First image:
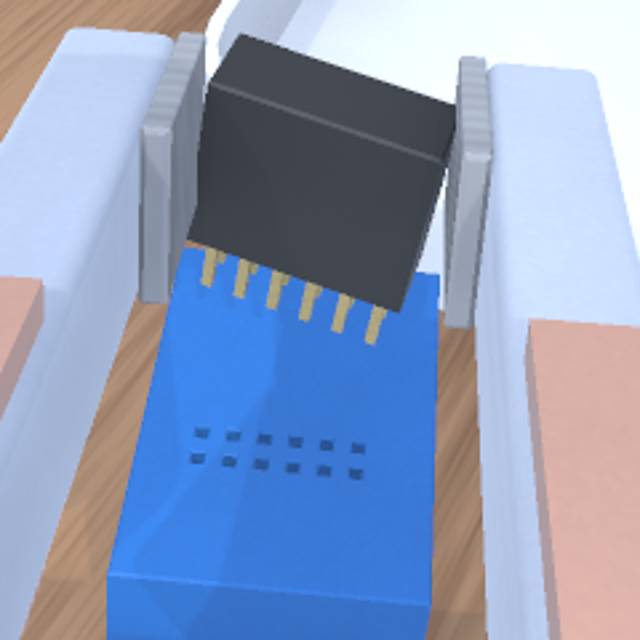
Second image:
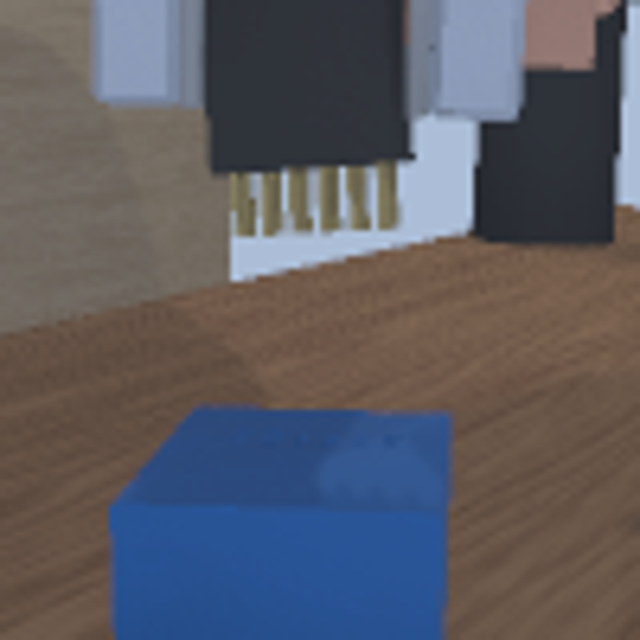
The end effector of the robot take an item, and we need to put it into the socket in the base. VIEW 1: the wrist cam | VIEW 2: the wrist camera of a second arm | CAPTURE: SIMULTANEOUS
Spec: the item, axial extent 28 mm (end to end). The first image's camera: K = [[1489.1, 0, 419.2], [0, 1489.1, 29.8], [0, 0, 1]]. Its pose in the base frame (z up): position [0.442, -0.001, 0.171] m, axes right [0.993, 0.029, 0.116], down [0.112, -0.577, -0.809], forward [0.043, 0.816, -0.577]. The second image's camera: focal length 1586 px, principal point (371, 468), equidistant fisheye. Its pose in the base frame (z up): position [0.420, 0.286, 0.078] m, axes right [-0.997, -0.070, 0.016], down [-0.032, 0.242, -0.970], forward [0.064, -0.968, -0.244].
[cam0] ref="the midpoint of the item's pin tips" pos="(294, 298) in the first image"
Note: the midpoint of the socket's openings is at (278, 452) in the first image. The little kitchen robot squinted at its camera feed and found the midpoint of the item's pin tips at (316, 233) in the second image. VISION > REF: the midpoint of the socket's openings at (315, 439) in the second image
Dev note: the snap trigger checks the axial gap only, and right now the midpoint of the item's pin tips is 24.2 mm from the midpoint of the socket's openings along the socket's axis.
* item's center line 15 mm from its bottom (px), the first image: (316, 196)
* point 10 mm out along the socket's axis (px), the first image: (284, 391)
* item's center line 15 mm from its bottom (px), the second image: (308, 102)
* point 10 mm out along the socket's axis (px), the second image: (316, 355)
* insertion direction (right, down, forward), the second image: [-0.02, 0.97, 0.24]
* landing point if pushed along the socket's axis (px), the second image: (314, 439)
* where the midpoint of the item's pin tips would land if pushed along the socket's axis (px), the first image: (279, 452)

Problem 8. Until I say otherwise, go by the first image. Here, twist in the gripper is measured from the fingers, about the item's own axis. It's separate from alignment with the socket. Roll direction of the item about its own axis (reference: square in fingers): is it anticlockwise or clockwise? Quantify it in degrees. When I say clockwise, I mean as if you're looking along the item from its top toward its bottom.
clockwise, 14 degrees

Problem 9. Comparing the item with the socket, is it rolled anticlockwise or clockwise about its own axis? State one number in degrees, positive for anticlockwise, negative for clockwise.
-13

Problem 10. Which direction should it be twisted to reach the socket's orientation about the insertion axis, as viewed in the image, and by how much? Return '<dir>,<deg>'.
counterclockwise,13

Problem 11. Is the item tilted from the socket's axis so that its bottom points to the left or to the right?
left

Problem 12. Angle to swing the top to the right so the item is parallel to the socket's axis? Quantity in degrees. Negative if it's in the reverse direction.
-4

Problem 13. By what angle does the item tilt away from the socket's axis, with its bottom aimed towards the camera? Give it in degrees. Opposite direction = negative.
-4

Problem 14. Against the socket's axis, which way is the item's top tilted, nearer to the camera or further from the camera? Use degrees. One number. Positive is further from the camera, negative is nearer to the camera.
-4
